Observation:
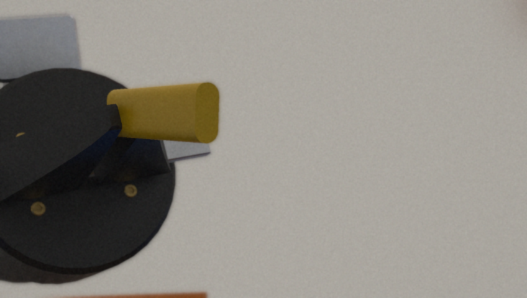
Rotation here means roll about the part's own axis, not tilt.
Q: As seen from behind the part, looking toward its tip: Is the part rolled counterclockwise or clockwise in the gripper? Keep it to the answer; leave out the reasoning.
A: Counterclockwise
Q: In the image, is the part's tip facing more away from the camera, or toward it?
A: Toward
